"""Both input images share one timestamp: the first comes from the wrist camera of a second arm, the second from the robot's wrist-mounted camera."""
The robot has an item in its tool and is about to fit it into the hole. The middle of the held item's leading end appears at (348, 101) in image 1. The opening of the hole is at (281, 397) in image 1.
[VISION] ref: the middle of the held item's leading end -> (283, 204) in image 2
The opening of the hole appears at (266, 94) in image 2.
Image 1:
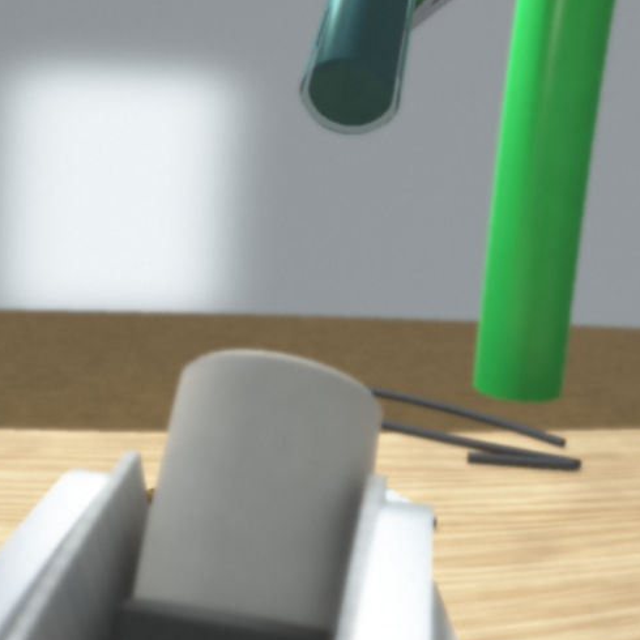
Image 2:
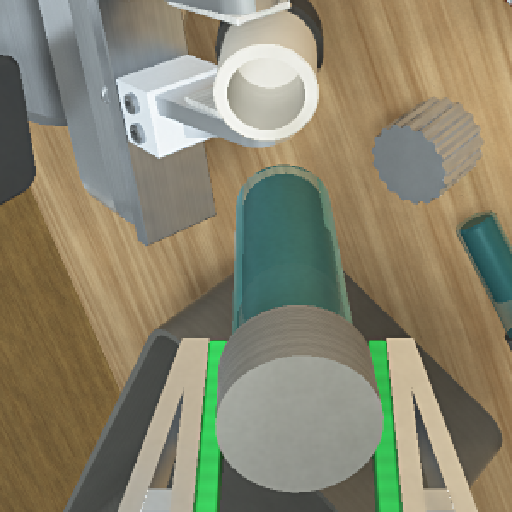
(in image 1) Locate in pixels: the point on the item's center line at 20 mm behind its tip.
(367, 20)

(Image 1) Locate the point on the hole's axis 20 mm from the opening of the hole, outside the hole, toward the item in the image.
(317, 233)

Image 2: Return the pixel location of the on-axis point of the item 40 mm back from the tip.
(295, 372)

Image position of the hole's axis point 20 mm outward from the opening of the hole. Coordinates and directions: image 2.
(262, 140)

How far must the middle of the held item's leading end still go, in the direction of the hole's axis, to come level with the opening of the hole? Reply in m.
0.045 m

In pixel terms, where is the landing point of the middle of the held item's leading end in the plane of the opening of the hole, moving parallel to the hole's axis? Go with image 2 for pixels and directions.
(286, 85)

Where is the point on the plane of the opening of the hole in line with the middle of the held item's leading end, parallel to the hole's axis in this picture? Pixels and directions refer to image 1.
(276, 411)

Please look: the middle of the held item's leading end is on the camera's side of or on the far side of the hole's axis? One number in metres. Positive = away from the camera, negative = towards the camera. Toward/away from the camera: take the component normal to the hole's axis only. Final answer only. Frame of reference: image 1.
0.004

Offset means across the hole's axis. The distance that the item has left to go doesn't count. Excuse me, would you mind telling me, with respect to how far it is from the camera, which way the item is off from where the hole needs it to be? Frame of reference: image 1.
Too far from the camera

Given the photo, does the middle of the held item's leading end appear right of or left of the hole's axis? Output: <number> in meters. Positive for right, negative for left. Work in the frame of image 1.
0.000

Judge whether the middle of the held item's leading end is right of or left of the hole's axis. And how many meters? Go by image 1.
0.000 m

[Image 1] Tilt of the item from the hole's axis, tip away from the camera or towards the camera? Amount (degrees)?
towards, 4°

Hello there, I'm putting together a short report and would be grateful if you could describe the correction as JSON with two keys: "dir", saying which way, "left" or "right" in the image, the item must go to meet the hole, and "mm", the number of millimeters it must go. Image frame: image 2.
{"dir": "left", "mm": 4}

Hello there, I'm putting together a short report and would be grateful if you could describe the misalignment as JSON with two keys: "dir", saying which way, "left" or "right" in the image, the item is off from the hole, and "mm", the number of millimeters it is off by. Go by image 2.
{"dir": "right", "mm": 4}
